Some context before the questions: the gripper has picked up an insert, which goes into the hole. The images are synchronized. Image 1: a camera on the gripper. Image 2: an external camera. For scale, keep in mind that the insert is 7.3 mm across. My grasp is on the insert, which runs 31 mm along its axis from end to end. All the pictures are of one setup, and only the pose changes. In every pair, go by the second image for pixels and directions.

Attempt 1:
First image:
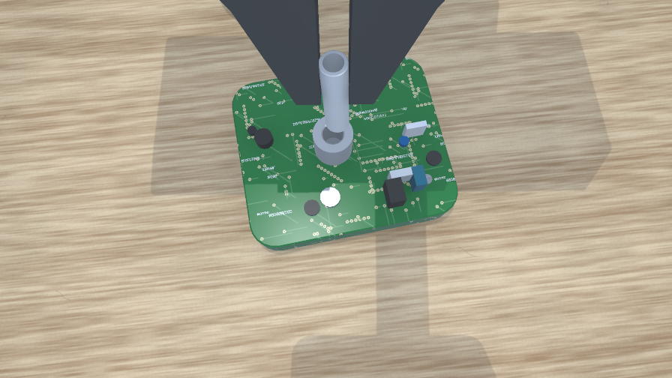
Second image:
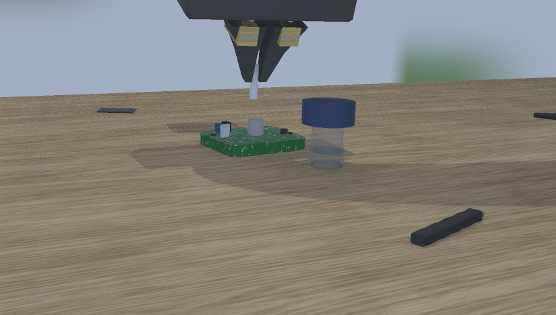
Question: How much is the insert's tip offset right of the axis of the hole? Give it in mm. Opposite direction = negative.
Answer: -2.8

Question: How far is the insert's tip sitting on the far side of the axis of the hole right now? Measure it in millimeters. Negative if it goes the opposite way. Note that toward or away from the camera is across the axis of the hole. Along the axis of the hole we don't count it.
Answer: 3.2
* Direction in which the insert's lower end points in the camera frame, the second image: [-0.07, 0.97, 0.25]

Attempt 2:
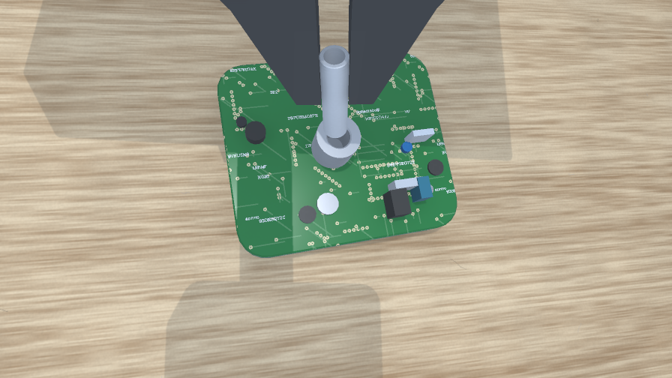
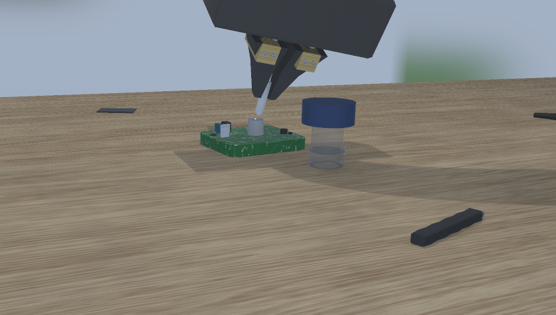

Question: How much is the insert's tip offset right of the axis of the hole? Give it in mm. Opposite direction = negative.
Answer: 2.3

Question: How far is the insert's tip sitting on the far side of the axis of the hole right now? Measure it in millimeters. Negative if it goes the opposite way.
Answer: 0.1
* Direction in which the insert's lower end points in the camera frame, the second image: [-0.28, 0.89, 0.37]

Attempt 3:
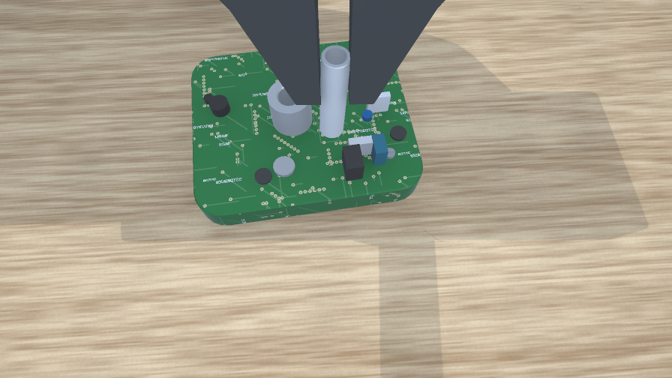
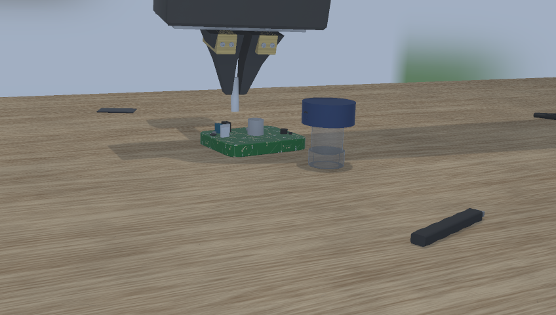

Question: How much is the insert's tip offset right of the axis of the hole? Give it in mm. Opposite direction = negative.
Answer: -19.0

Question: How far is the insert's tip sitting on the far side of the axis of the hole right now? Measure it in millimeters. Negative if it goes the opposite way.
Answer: 10.0
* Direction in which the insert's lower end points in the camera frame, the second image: [0.00, 0.97, 0.25]

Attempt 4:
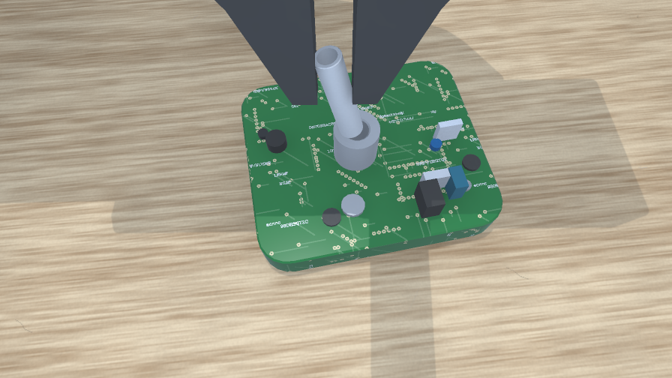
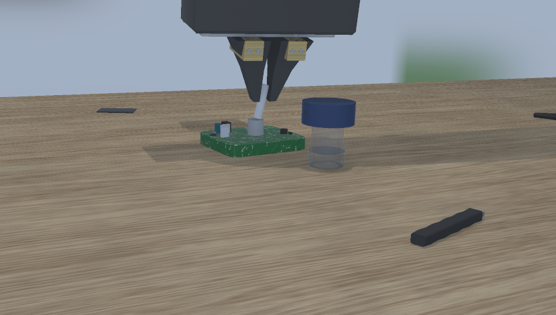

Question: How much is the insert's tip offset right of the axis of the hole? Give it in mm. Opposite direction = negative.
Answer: 1.6

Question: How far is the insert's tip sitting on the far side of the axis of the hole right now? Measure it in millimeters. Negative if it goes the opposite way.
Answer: 0.7
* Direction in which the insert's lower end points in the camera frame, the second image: [-0.22, 0.96, 0.15]
